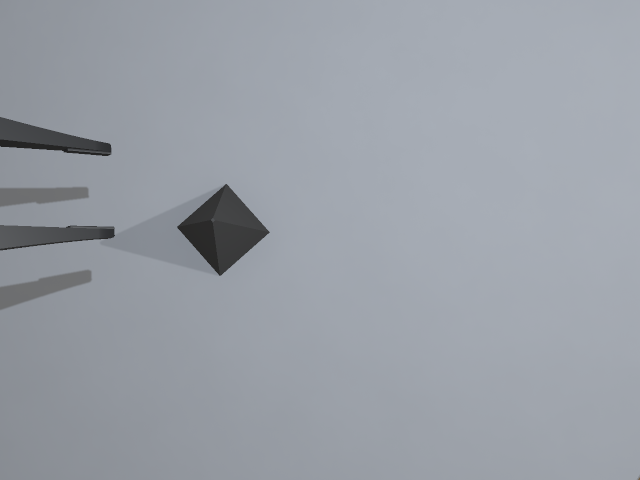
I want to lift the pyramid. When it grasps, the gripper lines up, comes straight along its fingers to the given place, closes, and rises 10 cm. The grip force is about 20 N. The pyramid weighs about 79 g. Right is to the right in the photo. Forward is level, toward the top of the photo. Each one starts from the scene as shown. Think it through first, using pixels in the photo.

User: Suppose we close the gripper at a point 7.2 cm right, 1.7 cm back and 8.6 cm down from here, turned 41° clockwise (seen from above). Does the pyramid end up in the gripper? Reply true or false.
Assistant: Open fingertips: [200, 251] and [240, 200]
Their height above the table: 3.0 cm
Way in: clear.
The fingers overlap it by 2.1 cm from their tips.
Width at the pads: 3.7 cm
Once gripped, the pads press on it about 25° from head-on.
Weight: about 79 g
Center of mass: [220, 227]
The pads can hold that.
Answer: true

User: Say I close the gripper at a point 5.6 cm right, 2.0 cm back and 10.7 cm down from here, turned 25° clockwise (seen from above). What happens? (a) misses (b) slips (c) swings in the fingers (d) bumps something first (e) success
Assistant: Open fingertips: [193, 261] and [216, 203]
Their height above the table: 1.0 cm
Way in: a finger hits the pyramid at [212, 201].
Answer: d

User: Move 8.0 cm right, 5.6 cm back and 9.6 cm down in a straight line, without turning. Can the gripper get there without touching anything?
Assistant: Path of the gripper's tip: [111, 191] to [229, 272]
Height above the table: 11.7 cm to 2.1 cm
After 10.2 cm, a finger hits the pyramid at [202, 219].
Answer: No.
